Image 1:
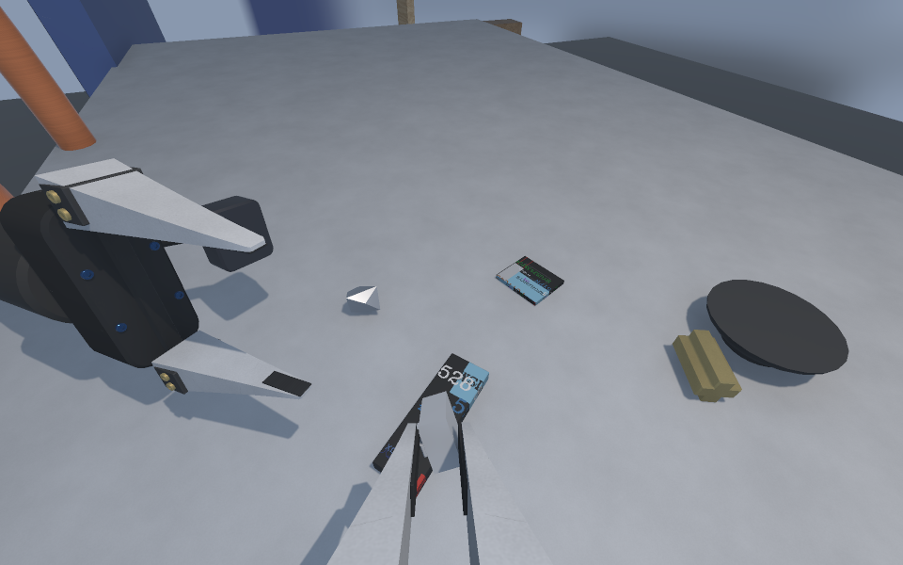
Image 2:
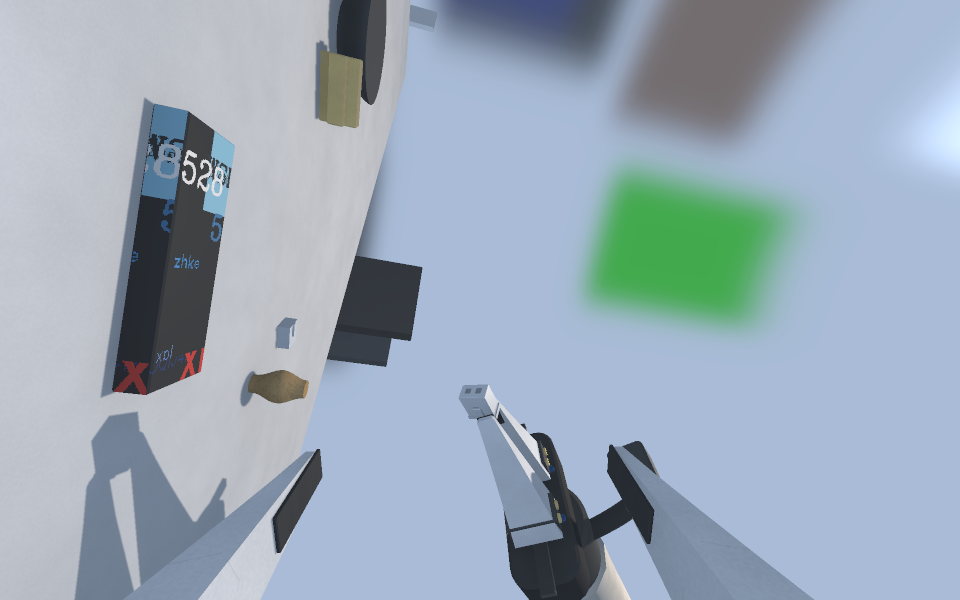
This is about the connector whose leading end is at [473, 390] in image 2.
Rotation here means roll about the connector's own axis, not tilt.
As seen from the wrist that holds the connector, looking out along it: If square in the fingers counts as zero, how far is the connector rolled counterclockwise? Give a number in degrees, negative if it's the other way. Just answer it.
18

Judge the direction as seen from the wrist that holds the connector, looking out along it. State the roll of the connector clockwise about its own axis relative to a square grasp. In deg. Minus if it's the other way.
-18

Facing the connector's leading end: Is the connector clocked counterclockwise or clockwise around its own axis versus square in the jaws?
clockwise

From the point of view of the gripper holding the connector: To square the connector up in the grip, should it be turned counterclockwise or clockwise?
clockwise
